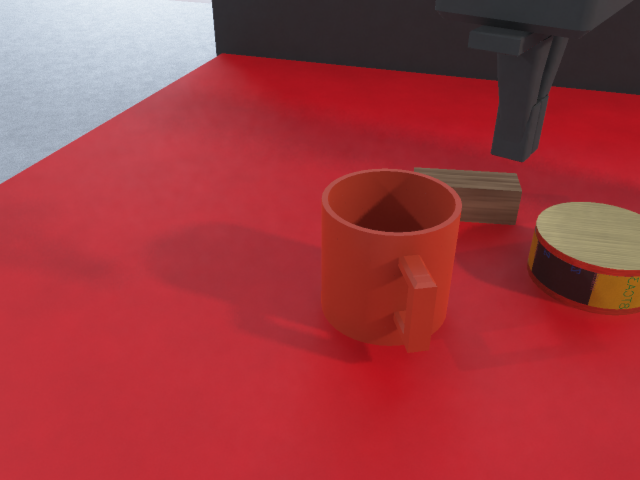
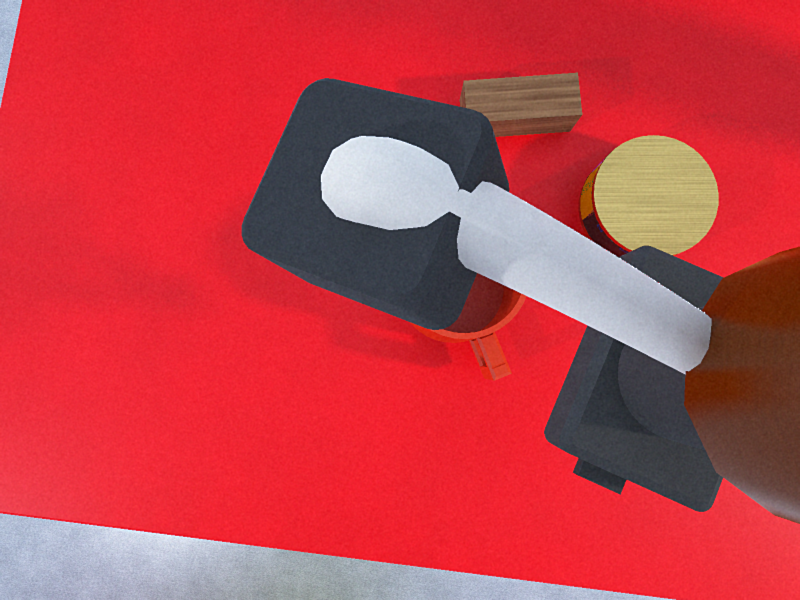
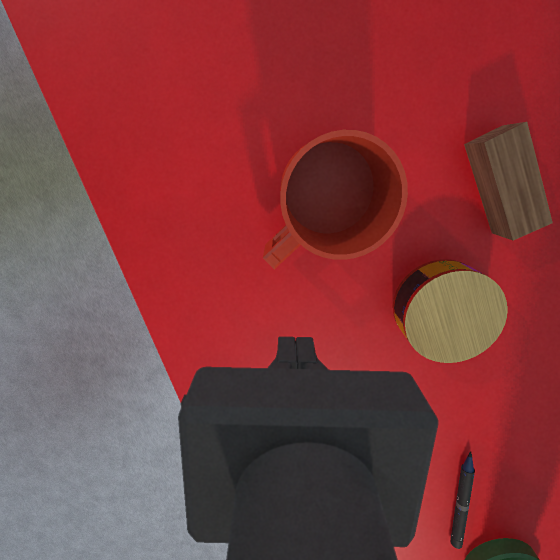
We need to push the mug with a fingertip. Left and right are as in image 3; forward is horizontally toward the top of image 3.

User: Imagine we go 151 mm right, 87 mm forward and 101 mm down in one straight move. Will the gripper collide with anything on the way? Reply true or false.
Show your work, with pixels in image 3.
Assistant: Path of the gripper's tip: (295, 348) to (498, 173)
Height above the table: 137 mm to 36 mm
Nothing is in the way.
Answer: false
